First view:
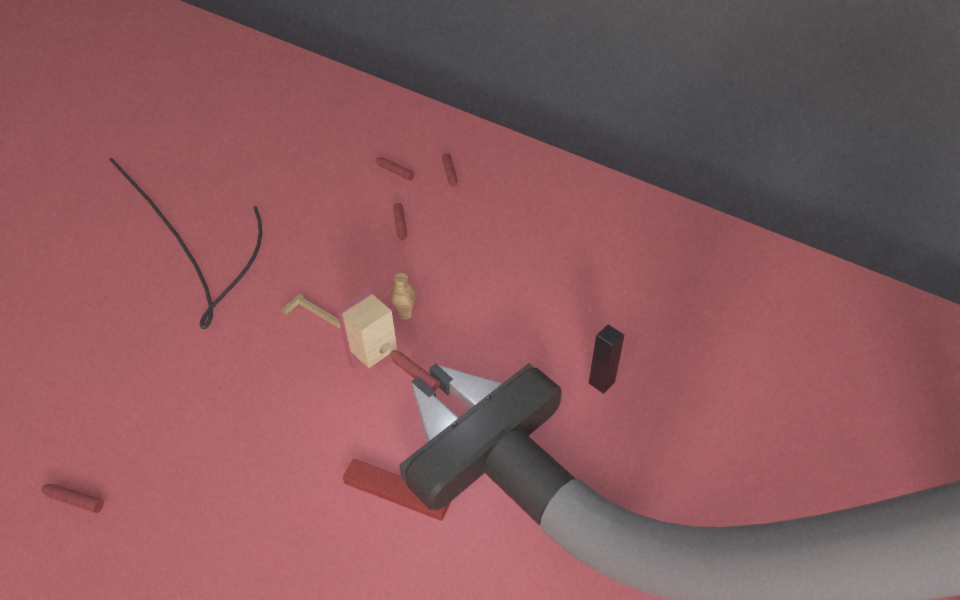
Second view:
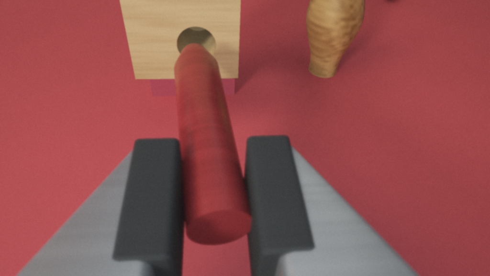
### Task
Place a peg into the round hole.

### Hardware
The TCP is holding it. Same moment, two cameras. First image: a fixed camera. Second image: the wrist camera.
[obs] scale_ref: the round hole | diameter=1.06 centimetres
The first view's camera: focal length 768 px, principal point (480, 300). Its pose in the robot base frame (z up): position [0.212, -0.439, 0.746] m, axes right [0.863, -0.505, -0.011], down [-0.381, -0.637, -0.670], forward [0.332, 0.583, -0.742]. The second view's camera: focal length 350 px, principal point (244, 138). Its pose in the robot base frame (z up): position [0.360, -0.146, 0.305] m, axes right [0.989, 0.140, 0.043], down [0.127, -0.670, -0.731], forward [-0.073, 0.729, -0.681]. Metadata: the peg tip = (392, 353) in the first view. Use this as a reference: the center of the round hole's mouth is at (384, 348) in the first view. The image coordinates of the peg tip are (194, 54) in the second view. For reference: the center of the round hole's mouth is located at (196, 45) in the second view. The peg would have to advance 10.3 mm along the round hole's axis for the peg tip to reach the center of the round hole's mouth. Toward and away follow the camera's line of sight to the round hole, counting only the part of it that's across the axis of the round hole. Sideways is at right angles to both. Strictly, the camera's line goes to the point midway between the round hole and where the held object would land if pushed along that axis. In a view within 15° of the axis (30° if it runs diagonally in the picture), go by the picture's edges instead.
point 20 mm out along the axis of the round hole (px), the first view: (400, 362)
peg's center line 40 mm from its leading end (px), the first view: (428, 381)
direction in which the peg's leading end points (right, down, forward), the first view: [-0.75, -0.52, 0.40]
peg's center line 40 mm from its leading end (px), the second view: (214, 187)
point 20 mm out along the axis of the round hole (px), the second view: (195, 87)
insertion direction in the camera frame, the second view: [-0.08, -0.68, 0.73]
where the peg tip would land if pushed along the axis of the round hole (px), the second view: (195, 35)
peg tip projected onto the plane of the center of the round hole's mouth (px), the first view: (384, 346)
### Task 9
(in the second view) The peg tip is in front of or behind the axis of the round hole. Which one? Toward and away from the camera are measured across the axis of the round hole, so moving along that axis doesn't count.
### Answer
in front
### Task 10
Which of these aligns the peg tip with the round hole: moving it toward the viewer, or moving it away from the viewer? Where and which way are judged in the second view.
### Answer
away
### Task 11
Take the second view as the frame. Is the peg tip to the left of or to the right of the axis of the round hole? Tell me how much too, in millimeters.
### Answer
0 mm
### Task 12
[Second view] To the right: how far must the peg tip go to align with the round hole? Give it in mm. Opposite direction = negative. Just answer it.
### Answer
0
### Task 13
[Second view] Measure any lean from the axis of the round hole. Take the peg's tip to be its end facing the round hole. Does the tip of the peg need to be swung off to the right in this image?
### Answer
Yes.
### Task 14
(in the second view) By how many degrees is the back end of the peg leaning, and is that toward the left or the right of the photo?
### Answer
6.0°, toward the right.
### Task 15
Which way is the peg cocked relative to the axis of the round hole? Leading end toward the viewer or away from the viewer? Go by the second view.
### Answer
toward
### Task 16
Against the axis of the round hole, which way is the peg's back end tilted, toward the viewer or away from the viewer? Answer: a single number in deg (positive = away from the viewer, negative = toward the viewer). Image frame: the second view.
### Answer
2.7
